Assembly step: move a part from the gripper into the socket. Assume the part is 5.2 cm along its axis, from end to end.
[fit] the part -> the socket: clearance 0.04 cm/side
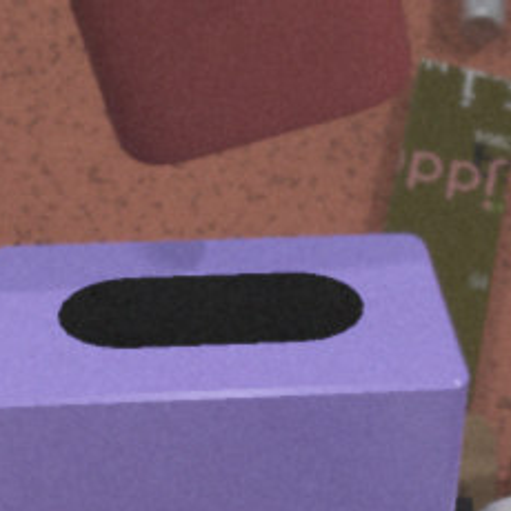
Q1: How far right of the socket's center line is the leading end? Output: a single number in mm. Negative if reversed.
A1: 4.5
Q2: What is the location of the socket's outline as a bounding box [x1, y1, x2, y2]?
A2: [59, 272, 363, 348]
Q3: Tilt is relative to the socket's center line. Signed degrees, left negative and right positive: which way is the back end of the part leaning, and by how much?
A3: -13°
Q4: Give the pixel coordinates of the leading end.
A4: (267, 112)
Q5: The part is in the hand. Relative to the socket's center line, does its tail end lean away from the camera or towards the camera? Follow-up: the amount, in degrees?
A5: 1° towards
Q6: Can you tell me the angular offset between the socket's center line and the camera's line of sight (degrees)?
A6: 60
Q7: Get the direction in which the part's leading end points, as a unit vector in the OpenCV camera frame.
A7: [0.22, 0.74, 0.64]
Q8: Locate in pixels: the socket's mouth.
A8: (212, 308)
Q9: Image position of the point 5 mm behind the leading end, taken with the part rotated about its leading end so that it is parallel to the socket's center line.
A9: (266, 43)
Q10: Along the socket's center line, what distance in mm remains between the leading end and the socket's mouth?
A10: 12.6 mm
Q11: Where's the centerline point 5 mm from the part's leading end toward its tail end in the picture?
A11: (250, 45)
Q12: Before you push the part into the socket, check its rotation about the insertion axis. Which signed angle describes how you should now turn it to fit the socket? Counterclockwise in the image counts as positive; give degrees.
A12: -4°
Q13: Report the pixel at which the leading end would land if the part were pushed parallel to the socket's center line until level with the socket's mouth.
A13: (268, 266)
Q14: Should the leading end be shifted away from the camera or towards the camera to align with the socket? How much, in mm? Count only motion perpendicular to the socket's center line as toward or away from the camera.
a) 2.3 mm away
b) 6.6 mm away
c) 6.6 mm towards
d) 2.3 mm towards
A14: c
